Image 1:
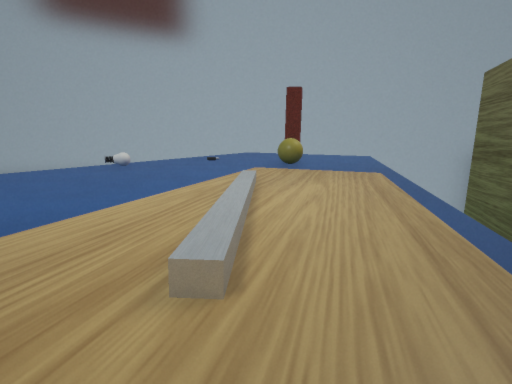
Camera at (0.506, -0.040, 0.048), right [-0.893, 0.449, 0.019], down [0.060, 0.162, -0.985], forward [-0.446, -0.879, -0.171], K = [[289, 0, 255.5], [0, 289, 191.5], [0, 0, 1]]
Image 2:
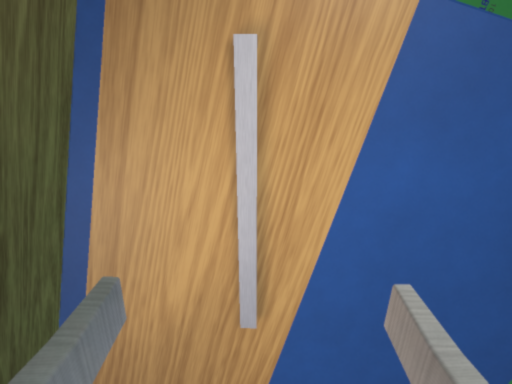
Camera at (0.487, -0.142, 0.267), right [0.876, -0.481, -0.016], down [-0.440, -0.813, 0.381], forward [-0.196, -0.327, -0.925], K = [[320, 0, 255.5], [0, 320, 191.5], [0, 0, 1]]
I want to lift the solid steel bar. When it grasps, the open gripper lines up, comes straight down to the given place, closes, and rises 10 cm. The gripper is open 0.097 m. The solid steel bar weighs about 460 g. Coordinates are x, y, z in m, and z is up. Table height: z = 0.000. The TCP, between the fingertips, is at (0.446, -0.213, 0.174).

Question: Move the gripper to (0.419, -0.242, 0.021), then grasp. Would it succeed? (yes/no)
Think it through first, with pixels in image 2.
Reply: Open fingertips: (190, 211) and (303, 214)
Their height above the table: 0.021 m
Way in: clear.
Between the pads: nothing. They close 0.008 m short of it.
Answer: no
